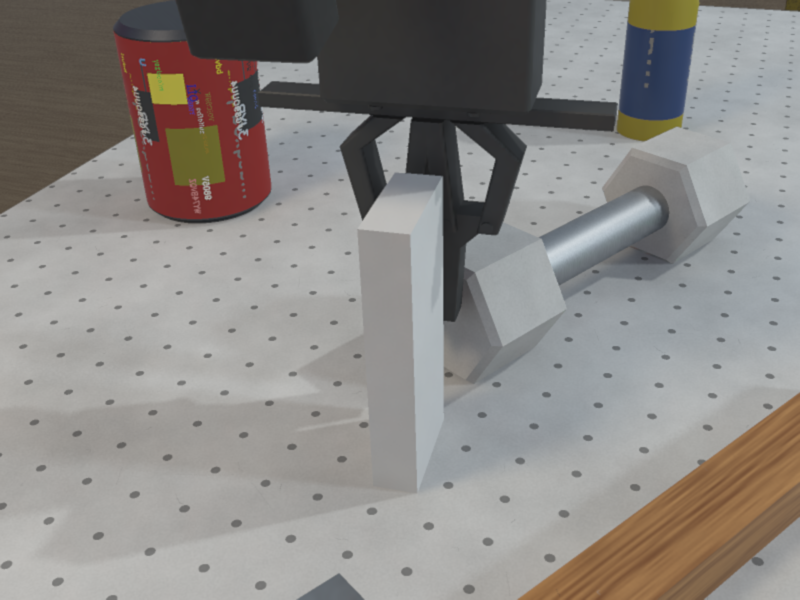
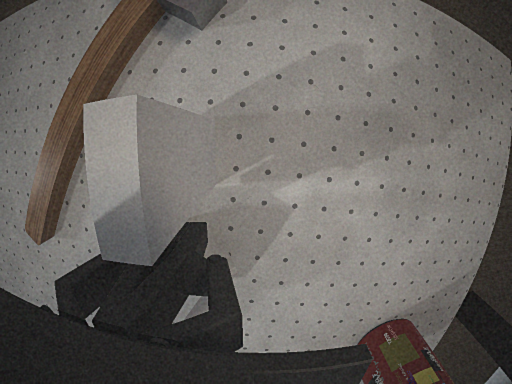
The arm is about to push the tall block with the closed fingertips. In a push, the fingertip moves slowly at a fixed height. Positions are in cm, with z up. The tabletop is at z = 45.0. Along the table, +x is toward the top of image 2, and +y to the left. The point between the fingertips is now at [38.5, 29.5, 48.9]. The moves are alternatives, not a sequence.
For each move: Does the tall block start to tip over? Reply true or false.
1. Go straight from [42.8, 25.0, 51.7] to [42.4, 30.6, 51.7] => true
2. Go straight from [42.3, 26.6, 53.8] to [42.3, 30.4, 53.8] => true
